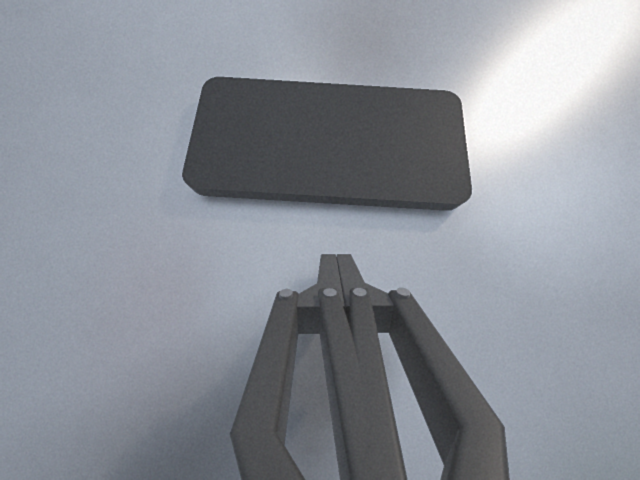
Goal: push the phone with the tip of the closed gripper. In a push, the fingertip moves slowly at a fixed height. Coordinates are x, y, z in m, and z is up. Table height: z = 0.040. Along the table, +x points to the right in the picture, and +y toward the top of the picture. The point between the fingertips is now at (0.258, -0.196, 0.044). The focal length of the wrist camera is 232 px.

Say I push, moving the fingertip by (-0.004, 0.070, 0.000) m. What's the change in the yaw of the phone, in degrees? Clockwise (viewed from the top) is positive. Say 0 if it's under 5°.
0

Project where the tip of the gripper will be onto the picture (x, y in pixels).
(326, 143)

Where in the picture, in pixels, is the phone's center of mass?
(329, 141)

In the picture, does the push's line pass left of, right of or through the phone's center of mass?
Through it
